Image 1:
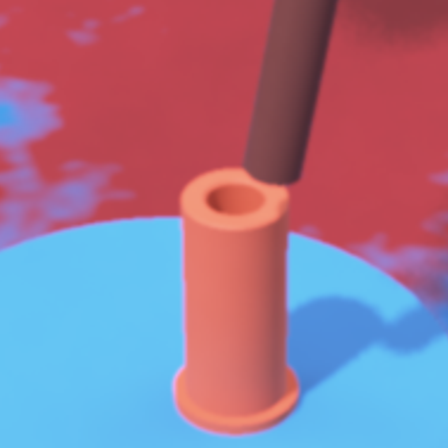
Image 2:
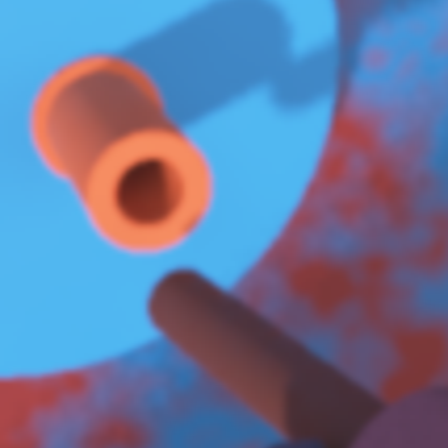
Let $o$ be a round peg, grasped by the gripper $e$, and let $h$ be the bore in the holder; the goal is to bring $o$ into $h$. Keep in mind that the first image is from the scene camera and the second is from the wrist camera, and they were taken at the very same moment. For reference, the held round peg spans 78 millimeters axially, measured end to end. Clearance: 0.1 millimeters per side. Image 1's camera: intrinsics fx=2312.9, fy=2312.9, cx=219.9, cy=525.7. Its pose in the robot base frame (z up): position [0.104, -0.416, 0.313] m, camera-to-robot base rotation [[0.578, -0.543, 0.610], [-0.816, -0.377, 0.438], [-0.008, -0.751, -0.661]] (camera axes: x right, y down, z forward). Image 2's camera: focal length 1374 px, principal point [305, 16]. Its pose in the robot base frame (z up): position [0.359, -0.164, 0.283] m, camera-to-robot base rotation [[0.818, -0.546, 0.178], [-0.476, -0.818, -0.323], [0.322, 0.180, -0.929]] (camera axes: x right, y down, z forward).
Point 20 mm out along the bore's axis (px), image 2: [186, 240]

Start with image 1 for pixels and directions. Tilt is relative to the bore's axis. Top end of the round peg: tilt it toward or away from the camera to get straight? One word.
toward
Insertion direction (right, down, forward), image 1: [0.01, 0.75, 0.66]
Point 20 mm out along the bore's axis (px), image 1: [234, 88]
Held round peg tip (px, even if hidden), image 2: [177, 299]

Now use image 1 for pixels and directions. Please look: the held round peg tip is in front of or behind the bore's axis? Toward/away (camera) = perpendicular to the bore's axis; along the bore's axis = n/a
In front
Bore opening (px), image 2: [151, 192]
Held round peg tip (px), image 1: [271, 173]
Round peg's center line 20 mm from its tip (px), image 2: [248, 354]

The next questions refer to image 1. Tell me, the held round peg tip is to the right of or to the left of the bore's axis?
Right

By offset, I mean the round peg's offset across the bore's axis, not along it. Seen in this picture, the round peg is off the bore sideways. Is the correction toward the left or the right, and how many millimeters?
Toward the left, 5.7 mm

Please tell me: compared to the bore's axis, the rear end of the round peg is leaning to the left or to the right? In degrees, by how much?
10 deg right

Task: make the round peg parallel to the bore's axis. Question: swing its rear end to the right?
No
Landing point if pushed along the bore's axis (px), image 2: [158, 270]
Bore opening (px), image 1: [235, 197]
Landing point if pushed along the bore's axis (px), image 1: [270, 232]
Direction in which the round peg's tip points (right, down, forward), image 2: [-0.50, -0.15, 0.85]
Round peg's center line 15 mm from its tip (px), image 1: [288, 86]
